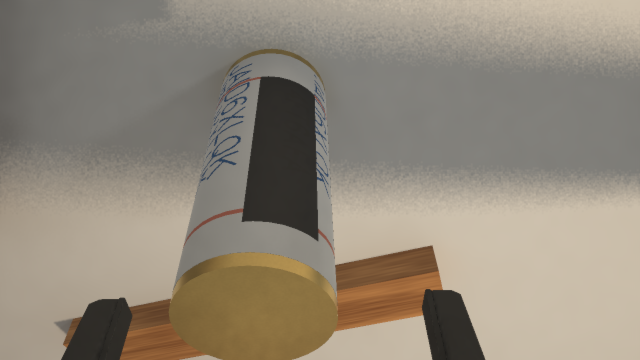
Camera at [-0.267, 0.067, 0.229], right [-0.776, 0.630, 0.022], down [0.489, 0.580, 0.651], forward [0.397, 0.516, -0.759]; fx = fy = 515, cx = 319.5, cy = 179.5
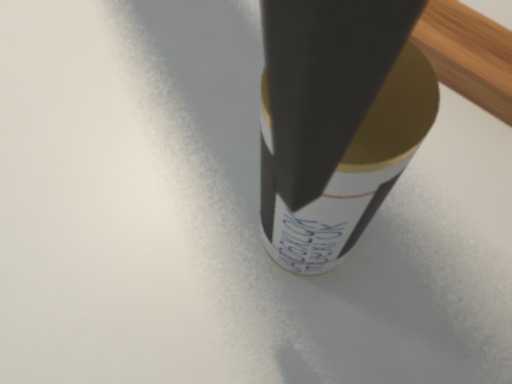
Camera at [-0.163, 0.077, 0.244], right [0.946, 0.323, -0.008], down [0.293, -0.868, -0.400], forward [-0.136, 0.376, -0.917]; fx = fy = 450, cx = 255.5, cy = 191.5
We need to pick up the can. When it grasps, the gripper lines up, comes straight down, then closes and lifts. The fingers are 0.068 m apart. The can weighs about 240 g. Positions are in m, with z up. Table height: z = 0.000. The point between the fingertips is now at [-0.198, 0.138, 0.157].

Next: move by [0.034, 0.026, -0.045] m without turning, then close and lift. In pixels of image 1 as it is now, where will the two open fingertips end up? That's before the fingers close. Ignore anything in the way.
[161, 270] and [355, 265]

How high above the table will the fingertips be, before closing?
0.112 m

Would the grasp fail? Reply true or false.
false
